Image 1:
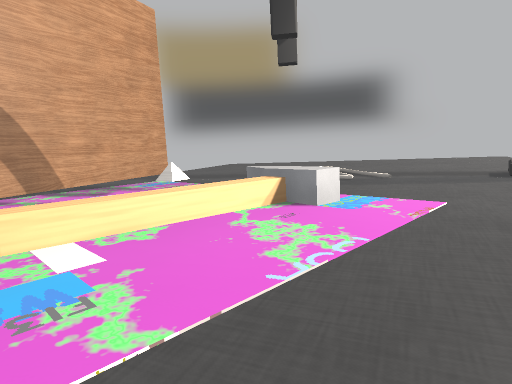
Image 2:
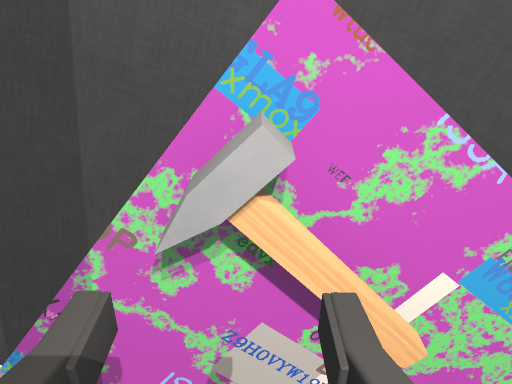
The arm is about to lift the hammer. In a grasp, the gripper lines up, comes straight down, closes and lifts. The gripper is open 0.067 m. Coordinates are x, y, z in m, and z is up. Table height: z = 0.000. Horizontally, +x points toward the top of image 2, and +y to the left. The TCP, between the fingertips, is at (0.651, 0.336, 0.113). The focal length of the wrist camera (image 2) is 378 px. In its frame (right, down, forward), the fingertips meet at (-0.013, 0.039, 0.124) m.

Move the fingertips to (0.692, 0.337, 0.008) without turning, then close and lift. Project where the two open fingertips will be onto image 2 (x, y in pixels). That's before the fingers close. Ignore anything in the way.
(163, 104) and (291, 106)

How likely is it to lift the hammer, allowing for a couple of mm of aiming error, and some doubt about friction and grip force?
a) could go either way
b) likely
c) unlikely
c

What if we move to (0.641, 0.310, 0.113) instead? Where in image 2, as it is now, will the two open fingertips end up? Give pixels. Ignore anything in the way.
(195, 331) and (392, 332)

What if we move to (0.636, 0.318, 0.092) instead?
(185, 299) and (354, 300)
